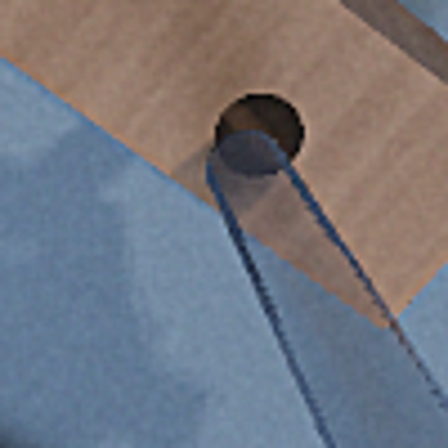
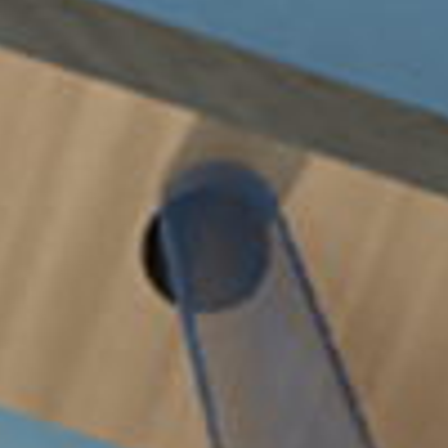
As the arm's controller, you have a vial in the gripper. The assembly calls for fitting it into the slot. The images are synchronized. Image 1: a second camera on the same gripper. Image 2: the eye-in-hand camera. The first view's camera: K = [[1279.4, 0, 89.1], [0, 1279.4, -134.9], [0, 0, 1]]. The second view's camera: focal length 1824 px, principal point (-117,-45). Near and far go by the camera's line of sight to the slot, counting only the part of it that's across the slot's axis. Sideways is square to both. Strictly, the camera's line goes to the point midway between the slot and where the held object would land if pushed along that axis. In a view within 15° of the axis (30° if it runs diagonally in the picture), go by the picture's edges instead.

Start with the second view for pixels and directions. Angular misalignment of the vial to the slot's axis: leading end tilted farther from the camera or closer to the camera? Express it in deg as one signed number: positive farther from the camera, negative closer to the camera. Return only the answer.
-7.0

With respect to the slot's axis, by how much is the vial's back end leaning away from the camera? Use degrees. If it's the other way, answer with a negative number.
7.0

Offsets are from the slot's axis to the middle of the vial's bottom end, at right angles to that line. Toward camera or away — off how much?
4 mm toward the camera.

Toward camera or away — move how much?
4 mm away from the camera.

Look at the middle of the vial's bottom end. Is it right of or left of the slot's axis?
right

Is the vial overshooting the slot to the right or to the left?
right
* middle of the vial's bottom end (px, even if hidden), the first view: (245,168)
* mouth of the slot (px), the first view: (259,135)
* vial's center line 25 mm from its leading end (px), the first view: (286,243)
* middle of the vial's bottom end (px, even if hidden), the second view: (217,212)
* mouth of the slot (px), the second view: (206,251)
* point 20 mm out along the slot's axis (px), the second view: (238,330)
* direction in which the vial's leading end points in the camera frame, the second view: [0.04, -0.29, 0.96]
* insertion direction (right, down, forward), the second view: [0.05, -0.16, 0.99]
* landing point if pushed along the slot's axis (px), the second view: (214,206)
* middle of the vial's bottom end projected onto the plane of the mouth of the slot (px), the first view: (243,161)
